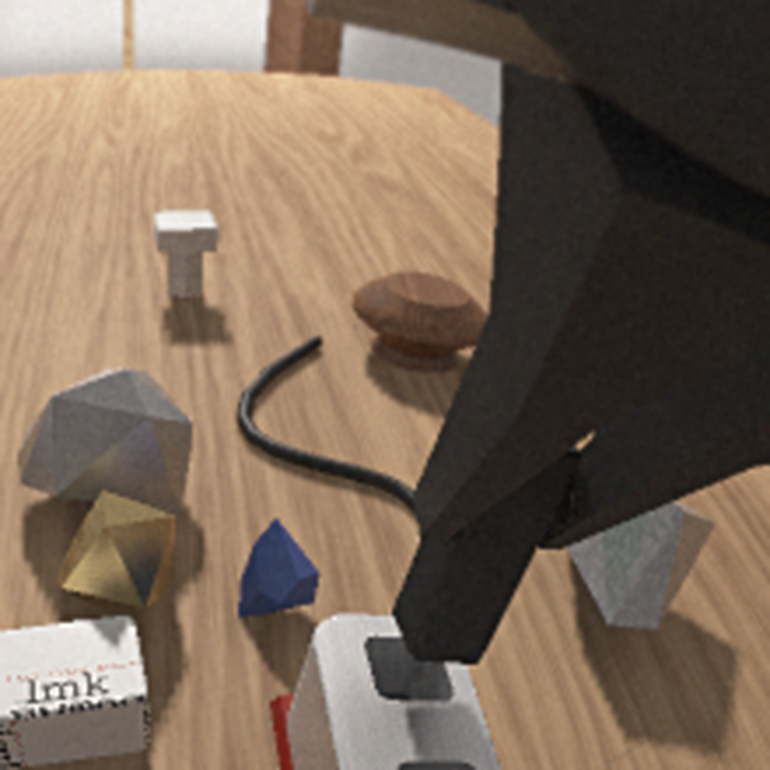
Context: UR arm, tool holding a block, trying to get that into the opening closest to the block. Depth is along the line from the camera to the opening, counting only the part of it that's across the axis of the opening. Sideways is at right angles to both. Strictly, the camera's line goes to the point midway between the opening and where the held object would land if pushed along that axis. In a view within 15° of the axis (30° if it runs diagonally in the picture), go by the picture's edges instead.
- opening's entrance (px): (409, 668)
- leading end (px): (434, 637)
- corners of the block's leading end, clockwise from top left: (392, 611), (454, 616), (478, 665), (412, 661)
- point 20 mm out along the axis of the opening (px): (436, 608)
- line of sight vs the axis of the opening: 46.0°
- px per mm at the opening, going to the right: 4.3
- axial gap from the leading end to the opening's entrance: 12.4 mm
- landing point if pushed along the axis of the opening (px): (417, 674)
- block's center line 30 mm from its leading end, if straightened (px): (481, 536)
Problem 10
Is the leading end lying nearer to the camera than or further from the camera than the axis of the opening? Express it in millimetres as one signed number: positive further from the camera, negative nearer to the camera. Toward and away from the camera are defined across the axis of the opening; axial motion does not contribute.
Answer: -0.5
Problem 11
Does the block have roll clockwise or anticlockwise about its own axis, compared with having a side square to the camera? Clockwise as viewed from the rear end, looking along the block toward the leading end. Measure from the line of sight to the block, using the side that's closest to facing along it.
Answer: anticlockwise
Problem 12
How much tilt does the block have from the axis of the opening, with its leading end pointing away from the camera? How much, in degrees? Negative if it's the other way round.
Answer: -6.0
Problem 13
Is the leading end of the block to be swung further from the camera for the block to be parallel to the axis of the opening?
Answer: yes
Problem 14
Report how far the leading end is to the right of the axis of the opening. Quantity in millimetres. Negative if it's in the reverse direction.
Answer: 2.4
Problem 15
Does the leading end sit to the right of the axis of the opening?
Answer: yes
